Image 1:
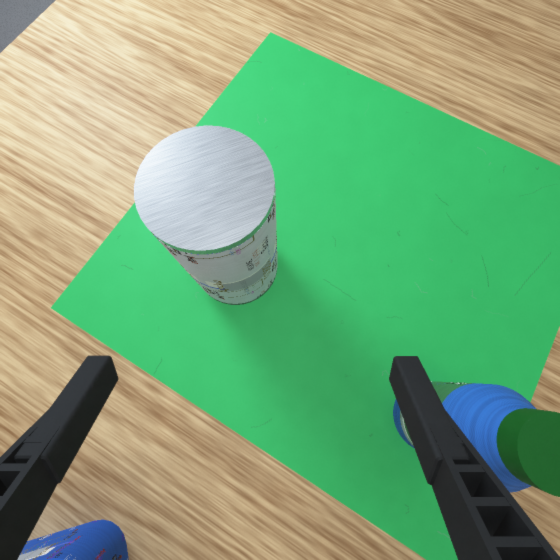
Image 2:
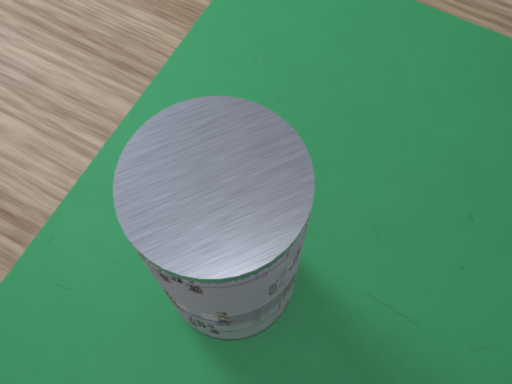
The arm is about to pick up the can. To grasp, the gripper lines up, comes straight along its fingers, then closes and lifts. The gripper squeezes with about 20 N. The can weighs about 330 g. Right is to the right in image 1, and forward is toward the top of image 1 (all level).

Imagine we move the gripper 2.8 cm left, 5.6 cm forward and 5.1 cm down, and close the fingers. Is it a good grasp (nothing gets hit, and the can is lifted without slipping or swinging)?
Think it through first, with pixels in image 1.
Open fingertips: [121, 264] and [300, 264]
Their height above the table: 8.7 cm
Way in: clear.
The fingers overlap it by 1.2 cm from their tips.
They meet a corner or a slope.
That's too steep for friction to hold.
Answer: No

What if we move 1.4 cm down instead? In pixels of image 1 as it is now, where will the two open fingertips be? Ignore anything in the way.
[133, 367] and [379, 367]

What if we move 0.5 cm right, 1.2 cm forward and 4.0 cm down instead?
[168, 342] and [372, 342]
